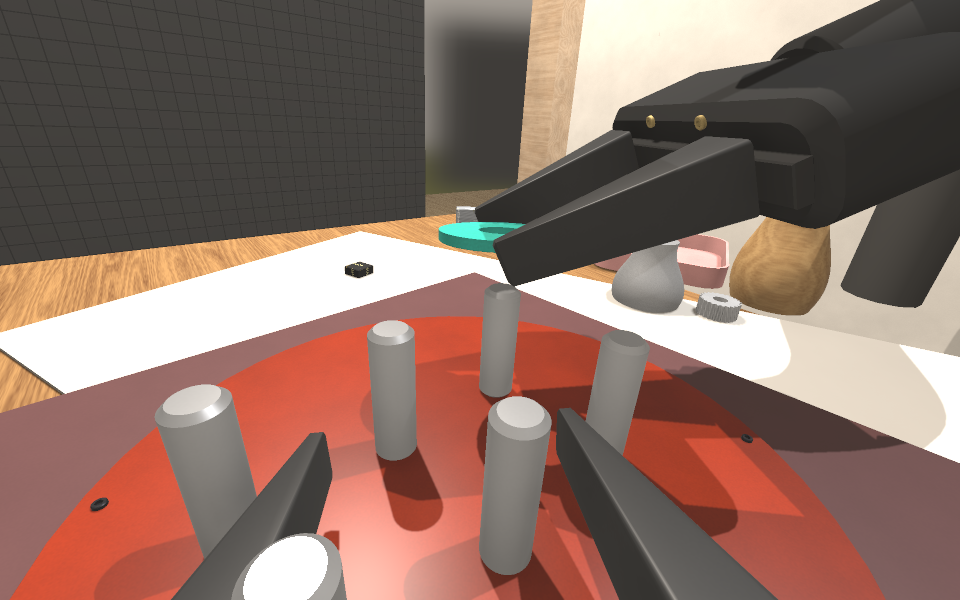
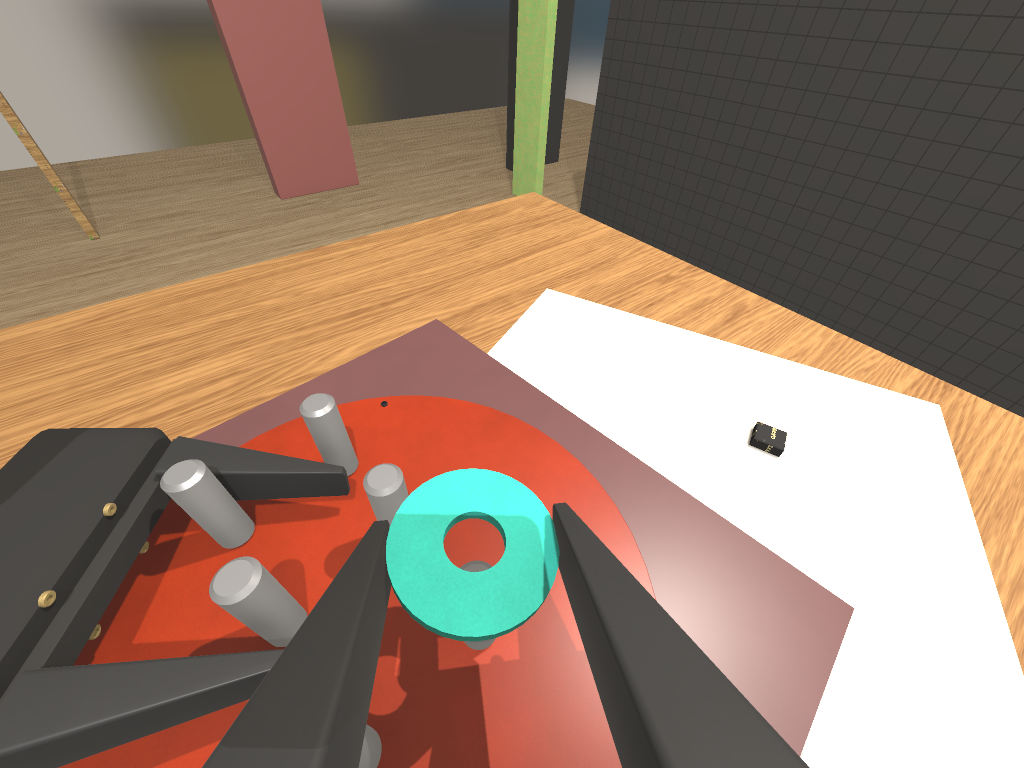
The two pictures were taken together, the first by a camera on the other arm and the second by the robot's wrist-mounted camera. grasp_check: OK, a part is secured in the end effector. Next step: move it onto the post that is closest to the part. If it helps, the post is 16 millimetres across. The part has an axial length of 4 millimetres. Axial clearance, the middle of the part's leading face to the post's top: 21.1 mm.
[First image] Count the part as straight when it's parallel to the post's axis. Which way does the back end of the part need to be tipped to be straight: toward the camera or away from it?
The back end needs to be tipped toward the camera.
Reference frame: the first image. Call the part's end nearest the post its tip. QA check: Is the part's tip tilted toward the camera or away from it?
The tip is tilted 6° toward the camera.
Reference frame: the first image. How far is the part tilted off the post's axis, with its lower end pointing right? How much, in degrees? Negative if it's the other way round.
1
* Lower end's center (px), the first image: (500, 240)
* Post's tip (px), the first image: (503, 288)
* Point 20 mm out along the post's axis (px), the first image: (506, 243)
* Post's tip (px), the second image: (476, 581)
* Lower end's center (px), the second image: (473, 546)
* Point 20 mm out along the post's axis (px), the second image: (474, 556)
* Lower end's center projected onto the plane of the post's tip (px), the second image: (475, 574)
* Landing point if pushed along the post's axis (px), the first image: (497, 288)
